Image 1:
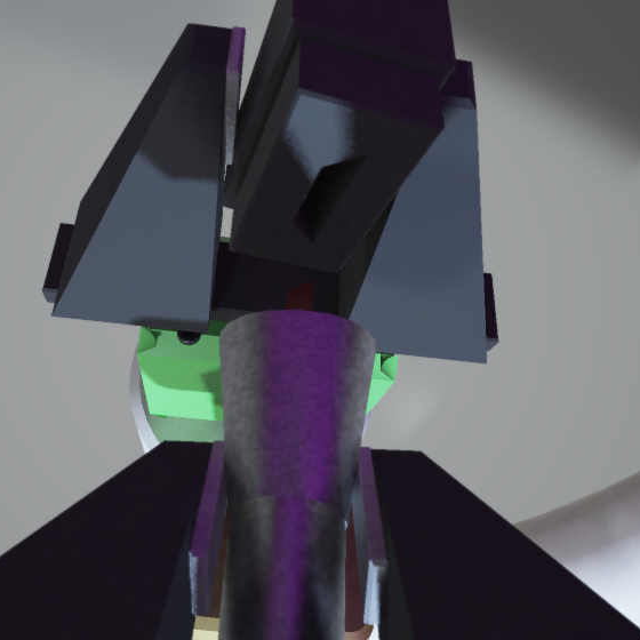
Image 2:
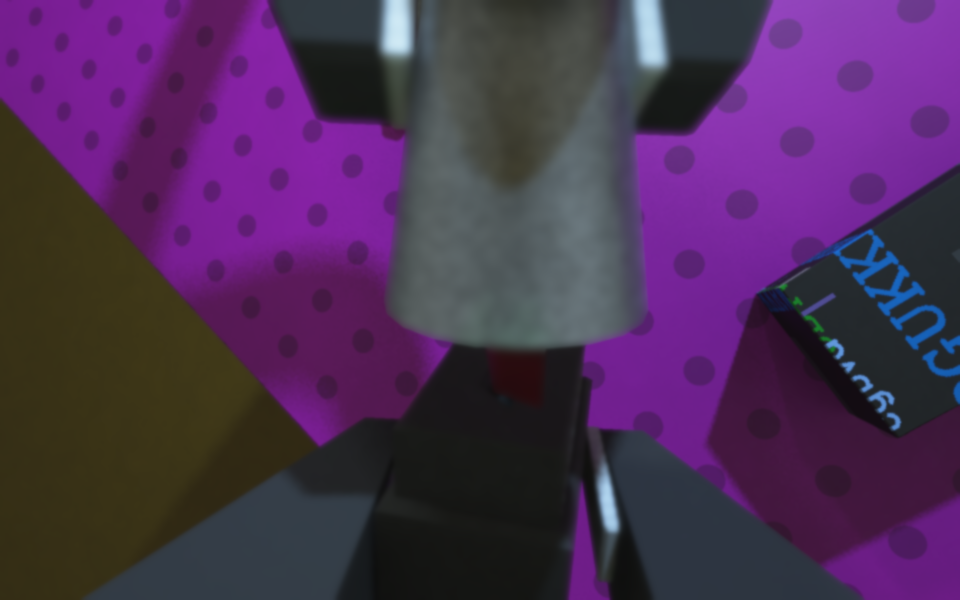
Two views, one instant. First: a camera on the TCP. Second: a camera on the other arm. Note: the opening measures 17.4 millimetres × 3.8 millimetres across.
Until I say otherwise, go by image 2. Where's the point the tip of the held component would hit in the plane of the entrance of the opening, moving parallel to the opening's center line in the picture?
[503, 438]
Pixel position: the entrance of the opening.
[508, 366]
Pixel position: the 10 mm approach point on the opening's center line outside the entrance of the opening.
[512, 285]
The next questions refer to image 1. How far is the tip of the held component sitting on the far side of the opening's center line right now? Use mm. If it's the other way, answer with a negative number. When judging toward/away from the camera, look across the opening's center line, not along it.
14.4
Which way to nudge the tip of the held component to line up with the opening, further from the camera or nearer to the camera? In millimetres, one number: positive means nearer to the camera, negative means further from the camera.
14.4
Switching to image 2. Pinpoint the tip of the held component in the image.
[507, 362]
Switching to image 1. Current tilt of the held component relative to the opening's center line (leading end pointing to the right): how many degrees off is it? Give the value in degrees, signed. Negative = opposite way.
1
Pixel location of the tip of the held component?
[299, 310]
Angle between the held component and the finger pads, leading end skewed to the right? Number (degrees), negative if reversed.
1
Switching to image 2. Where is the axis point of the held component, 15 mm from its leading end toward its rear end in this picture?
[512, 190]
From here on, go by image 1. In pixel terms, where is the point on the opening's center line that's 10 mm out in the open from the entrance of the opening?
[320, 267]
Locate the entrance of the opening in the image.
[321, 199]
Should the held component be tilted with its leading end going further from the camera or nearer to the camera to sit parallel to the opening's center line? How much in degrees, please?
1 degree nearer
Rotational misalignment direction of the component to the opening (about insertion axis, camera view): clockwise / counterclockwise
counterclockwise
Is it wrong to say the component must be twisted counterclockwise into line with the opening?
Yes
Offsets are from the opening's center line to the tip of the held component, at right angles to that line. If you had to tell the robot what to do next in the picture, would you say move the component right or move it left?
I'd say move it right.
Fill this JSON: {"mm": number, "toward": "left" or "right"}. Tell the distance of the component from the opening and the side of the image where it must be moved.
{"mm": 2.5, "toward": "right"}
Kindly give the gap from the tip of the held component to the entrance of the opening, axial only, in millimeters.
7.7
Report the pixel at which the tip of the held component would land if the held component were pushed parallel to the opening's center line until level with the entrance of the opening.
[300, 263]
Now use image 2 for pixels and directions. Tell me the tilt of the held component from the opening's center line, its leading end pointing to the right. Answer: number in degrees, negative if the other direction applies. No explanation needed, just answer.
1
